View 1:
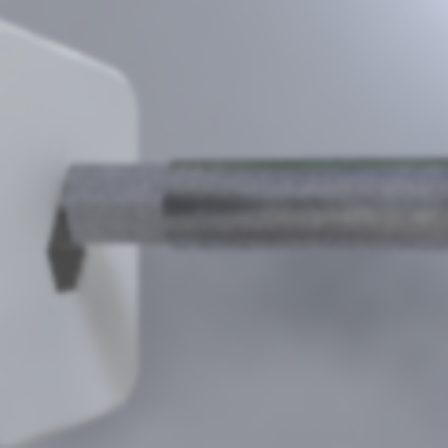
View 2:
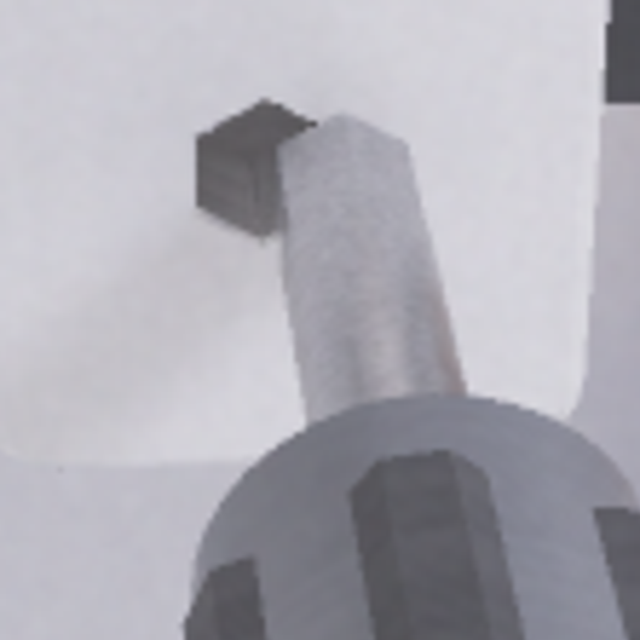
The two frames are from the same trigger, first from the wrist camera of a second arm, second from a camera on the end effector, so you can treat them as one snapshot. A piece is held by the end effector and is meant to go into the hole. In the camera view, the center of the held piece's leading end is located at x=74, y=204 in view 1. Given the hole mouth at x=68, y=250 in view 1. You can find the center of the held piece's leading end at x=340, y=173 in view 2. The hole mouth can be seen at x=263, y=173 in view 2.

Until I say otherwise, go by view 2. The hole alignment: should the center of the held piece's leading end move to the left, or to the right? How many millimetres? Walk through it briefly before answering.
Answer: Tip at x=340, y=173, hole at x=263, y=173
Gap along the axis ≈ 0.7 mm
Pushed straight in, it lands at x=338, y=167
Its miss has a component of 74.7 px to the right
Scale that way ≈ 16.89 px/mm
Offset = 74.7 / 16.89 = 4.4 mm
=> 4.4 mm left
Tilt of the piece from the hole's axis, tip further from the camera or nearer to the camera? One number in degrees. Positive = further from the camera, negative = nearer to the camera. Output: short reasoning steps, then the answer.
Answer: If it were straight, the piece would be seen about 28° from end-on
It's seen about 30° from end-on
Its tail end leans 30 - 28 = 2° further from the camera, so its tip points nearer to the camera
=> -2
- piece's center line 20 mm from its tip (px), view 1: x=278, y=204
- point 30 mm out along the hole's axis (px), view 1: x=374, y=251
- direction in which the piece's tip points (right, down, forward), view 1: [-0.99, 0.00, 0.11]
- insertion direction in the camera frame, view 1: [-0.99, 0.00, 0.15]
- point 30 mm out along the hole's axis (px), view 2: x=311, y=429
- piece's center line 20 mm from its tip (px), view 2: x=375, y=351
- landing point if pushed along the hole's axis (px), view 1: x=67, y=204
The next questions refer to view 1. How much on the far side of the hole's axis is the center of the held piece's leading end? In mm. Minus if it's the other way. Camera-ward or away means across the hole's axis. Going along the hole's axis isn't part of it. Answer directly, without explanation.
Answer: -0.2
